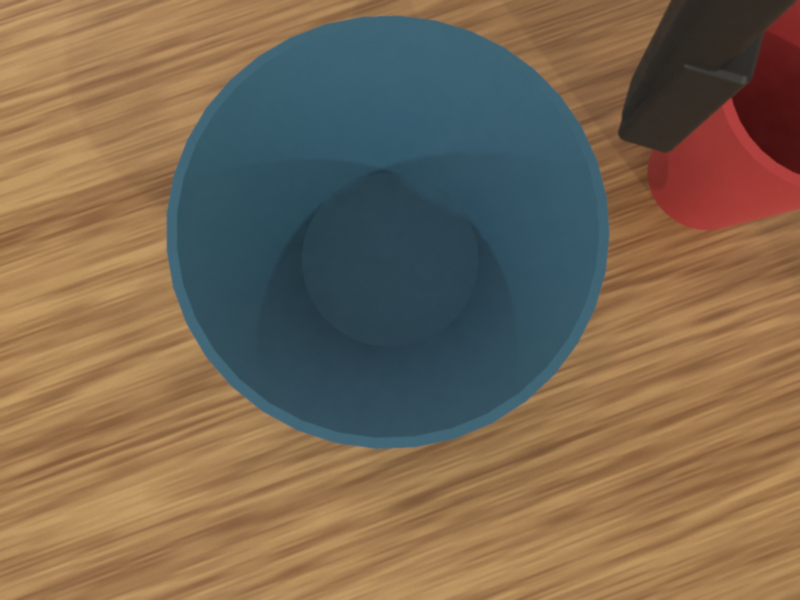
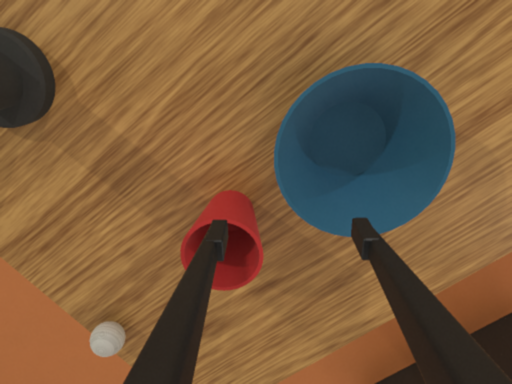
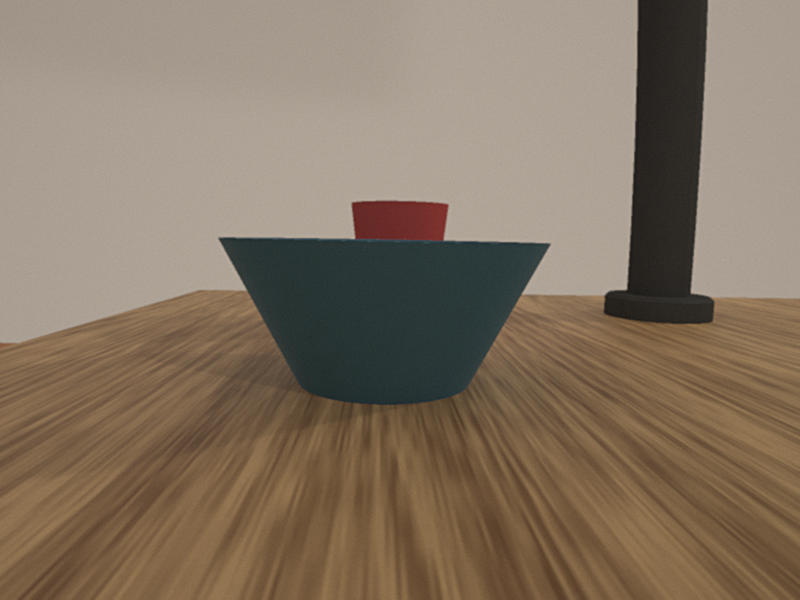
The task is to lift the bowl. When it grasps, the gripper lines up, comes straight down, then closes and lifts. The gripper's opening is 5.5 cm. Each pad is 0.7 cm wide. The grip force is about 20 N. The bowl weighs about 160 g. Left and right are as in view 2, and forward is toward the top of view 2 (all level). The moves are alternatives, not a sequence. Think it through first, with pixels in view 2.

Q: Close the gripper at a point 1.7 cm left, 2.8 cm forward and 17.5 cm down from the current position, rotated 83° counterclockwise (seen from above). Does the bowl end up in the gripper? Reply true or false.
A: Open fingertips: (254, 138) and (261, 74)
Their height above the table: 3.9 cm
Way in: clear.
Between the pads: nothing. They close 1.4 cm to the side of it.
Answer: false

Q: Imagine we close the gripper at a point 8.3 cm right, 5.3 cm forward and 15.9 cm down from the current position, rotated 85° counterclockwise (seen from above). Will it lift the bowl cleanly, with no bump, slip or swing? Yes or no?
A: Open fingertips: (376, 113) and (390, 41)
Their height above the table: 5.4 cm
Way in: clear.
The fingers overlap it by 1.2 cm from their tips.
Width at the pads: 1.0 cm
Once gripped, the pads press on it about 20° from head-on.
Weight: about 160 g
Center of mass: (353, 146), 7.0 cm horizontally from the middle of where it's gripped
That's more twist than the pads can resist.
Answer: No

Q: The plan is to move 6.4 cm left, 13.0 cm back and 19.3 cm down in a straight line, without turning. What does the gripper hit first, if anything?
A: Path of the gripper's tip: (289, 228) to (213, 253)
Height above the table: 21.4 cm to 2.1 cm
After 15.3 cm, a finger hits the cup at (261, 252).
Answer: The cup
